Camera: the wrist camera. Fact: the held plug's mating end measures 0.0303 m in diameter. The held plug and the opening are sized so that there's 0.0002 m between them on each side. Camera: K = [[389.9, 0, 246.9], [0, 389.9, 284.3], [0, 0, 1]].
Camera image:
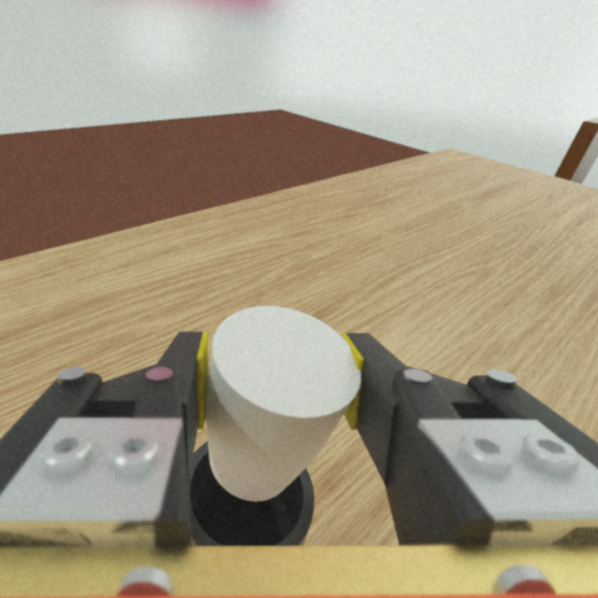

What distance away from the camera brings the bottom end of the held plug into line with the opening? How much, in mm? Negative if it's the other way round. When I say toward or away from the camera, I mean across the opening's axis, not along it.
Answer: -4.6
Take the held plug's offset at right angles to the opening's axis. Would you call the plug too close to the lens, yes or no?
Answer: No
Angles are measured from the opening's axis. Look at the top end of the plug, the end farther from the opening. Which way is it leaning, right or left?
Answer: Right
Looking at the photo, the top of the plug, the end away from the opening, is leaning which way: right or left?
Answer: right
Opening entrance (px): (247, 488)
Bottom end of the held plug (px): (251, 458)
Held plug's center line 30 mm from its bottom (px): (276, 383)
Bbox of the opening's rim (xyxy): [190, 437, 303, 551]
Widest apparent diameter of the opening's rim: 116 px
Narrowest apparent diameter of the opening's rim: 112 px
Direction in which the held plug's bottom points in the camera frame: [-0.19, 0.81, 0.56]
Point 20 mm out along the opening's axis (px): (253, 444)
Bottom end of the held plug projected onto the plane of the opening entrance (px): (249, 471)
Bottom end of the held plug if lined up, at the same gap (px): (248, 474)
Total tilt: 6°
